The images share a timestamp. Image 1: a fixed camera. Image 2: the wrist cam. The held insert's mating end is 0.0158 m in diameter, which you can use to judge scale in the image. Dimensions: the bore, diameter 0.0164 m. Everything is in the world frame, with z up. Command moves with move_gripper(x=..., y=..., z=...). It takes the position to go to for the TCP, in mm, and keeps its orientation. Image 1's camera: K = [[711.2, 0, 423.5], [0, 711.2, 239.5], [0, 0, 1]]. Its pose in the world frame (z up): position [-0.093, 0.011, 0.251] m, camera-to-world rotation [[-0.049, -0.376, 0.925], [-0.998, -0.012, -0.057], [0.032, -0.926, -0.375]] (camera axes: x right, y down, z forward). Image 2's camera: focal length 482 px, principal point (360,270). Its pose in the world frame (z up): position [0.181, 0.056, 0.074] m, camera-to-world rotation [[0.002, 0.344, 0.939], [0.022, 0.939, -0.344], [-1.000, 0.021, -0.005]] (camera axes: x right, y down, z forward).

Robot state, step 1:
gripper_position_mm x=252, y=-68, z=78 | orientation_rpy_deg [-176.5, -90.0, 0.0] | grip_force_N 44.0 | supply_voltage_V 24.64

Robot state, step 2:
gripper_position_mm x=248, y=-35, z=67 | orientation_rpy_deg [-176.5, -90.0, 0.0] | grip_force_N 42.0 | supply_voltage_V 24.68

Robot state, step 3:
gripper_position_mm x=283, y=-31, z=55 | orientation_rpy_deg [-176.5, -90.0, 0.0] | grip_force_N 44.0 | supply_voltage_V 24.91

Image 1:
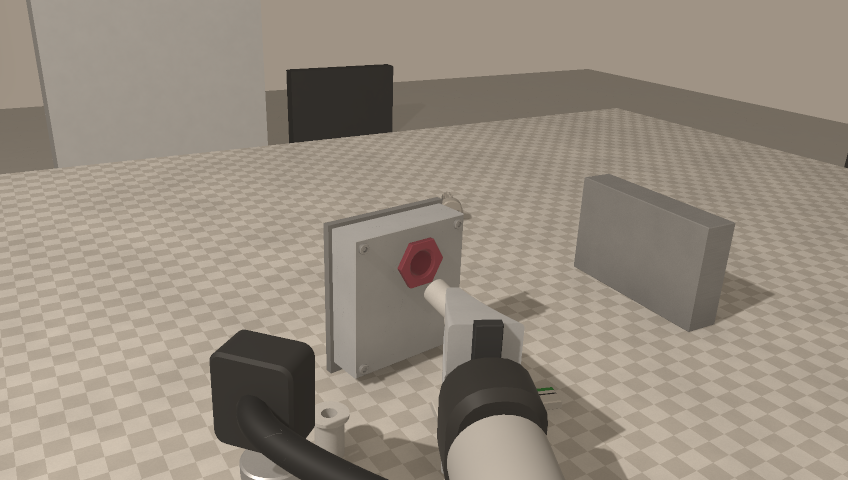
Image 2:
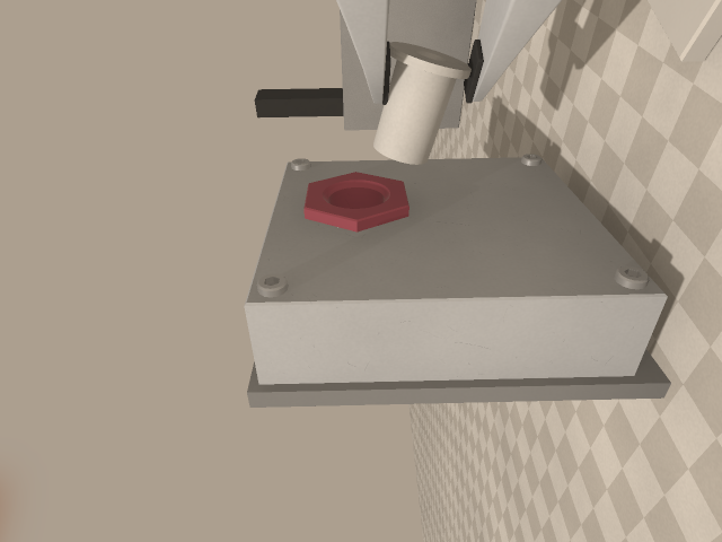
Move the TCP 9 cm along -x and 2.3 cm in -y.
move_gripper(x=193, y=-54, z=55)
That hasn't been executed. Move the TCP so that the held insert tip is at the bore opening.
move_gripper(x=293, y=-24, z=68)
